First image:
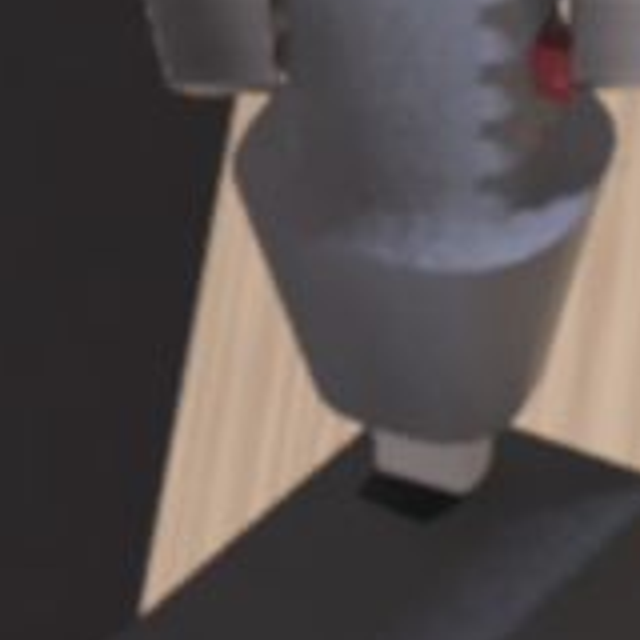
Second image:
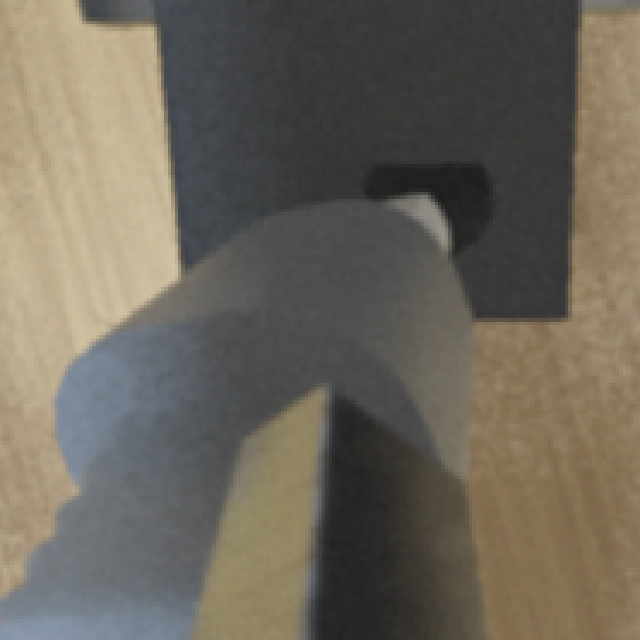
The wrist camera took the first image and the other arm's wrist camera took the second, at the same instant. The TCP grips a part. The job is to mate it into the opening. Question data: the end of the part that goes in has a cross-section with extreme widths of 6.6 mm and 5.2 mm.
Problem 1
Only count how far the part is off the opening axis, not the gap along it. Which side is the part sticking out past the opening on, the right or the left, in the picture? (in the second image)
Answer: left
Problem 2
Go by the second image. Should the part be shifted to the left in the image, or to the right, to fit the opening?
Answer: It should be shifted to the right.
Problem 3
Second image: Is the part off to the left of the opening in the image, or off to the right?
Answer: It's off to the left.
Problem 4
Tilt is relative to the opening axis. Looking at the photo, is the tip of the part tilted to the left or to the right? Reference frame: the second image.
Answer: To the right.
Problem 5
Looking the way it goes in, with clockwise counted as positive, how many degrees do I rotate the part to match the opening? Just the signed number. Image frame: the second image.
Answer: +19
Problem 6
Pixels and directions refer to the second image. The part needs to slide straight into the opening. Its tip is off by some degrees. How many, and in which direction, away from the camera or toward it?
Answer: 4 degrees, toward the camera.
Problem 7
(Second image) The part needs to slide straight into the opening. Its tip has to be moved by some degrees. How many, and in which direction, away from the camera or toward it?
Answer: 4 degrees, away from the camera.
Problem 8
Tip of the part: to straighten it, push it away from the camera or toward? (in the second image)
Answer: Away
